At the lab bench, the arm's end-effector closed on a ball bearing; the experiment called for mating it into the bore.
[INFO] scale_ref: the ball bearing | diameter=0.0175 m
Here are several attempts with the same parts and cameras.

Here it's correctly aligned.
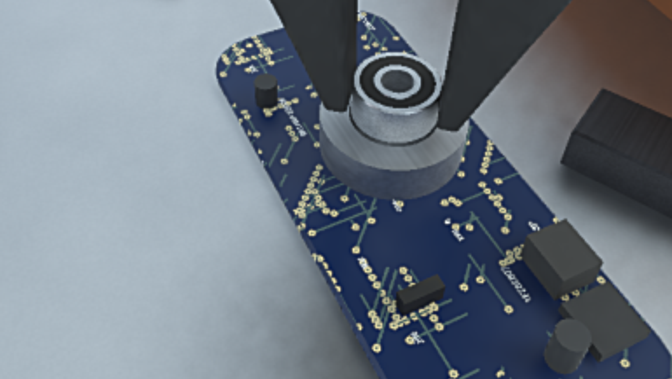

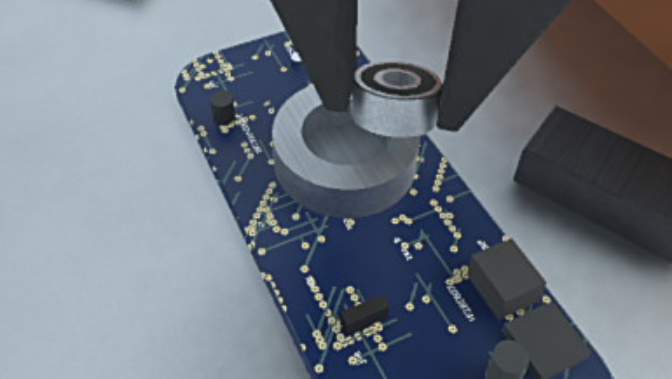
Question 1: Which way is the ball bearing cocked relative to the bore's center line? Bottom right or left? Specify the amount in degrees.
0°
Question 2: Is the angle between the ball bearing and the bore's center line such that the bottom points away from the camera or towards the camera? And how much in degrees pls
towards, 18°
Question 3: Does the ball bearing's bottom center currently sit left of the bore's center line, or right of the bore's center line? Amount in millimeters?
right, 9.4 mm
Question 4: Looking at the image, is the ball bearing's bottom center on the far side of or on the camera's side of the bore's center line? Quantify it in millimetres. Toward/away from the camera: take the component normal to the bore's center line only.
far side, 2.0 mm
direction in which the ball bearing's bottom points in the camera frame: [-0.04, 0.89, 0.46]
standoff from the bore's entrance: 3.7 mm

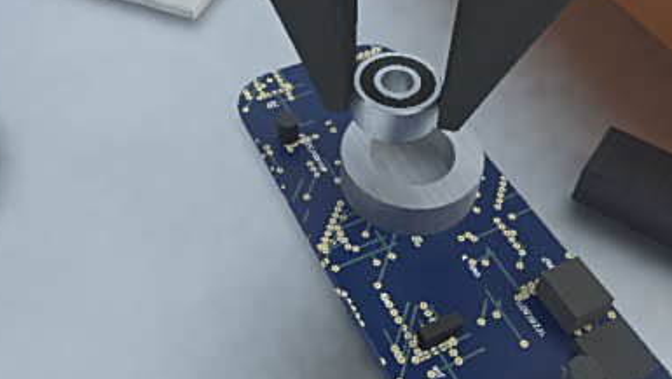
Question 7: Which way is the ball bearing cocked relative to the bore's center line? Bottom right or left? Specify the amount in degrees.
0°
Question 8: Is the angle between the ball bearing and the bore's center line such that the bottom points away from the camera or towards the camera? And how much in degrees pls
0°
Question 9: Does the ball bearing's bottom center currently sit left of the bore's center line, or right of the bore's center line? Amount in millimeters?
left, 4.8 mm
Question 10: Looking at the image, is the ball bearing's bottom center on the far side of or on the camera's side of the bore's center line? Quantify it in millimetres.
far side, 0.3 mm
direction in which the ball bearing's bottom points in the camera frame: [0.00, 0.71, 0.71]
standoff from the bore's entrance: 11.3 mm

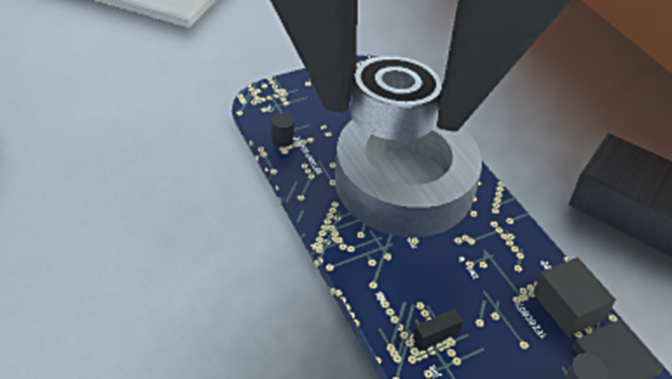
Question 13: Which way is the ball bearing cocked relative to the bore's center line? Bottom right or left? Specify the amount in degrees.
left, 1°
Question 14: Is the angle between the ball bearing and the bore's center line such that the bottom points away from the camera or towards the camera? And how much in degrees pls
towards, 6°
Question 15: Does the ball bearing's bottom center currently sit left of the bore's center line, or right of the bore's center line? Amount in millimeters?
left, 4.5 mm
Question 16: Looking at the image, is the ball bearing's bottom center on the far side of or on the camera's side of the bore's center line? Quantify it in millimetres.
far side, 0.4 mm
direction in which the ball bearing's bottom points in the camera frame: [-0.07, 0.81, 0.58]
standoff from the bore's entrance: 9.7 mm

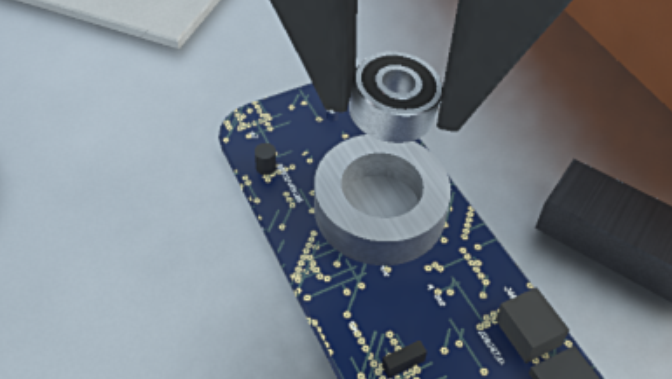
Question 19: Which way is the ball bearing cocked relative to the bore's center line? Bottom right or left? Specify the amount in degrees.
left, 6°
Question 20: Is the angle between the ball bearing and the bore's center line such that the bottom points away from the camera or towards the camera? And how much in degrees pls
away, 1°
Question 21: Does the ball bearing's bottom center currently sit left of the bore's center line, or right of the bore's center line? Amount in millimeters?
right, 0.2 mm
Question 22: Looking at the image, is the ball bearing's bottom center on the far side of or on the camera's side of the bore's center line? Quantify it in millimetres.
far side, 1.8 mm
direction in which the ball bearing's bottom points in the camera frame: [-0.10, 0.68, 0.72]
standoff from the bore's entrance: 21.9 mm

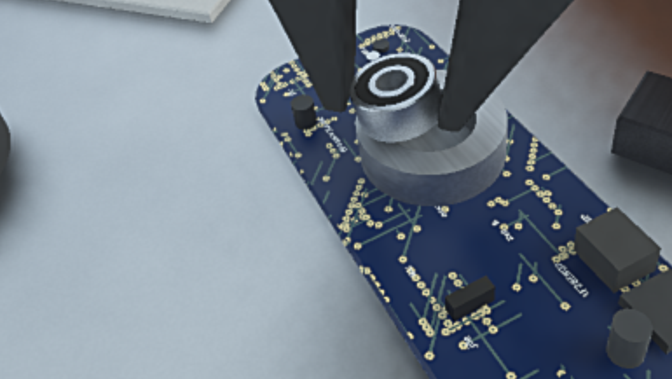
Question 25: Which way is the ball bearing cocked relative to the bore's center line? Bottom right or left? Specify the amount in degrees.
right, 9°
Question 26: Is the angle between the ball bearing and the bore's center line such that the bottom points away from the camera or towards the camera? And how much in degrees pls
towards, 3°
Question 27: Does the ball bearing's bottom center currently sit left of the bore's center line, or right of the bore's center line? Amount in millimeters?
left, 5.7 mm
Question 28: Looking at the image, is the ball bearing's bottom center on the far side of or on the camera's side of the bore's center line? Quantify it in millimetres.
far side, 1.0 mm
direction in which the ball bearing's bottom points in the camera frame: [0.31, 0.74, 0.60]
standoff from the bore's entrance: 1.6 mm

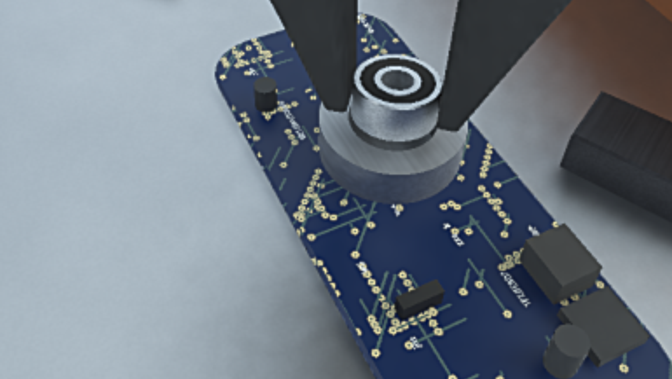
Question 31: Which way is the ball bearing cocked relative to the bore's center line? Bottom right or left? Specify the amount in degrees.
0°
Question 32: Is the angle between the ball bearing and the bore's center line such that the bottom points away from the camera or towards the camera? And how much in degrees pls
towards, 7°
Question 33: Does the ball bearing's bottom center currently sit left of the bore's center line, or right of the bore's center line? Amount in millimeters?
0.0 mm
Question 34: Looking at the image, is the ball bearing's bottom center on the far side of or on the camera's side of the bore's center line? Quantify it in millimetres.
far side, 0.2 mm
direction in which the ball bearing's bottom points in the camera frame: [-0.02, 0.78, 0.63]
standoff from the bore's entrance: 1.2 mm

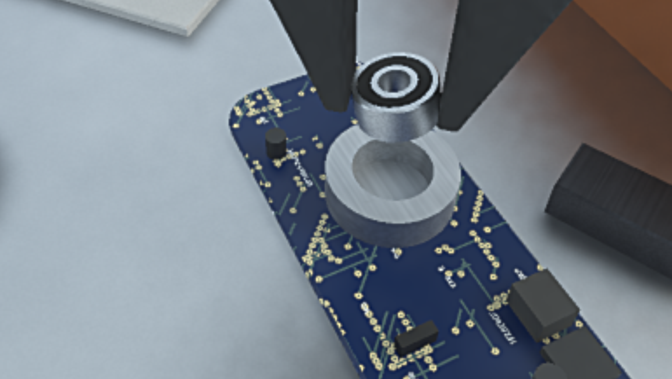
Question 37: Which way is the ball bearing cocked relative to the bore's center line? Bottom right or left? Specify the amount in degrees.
right, 11°
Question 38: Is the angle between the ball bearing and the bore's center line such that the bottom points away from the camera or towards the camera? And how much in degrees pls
0°
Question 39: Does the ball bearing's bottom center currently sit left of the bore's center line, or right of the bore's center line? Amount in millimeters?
left, 0.3 mm
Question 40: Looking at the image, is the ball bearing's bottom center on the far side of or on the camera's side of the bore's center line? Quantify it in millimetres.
camera's side, 1.9 mm
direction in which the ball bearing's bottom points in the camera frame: [0.18, 0.71, 0.68]
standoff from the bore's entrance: 20.2 mm
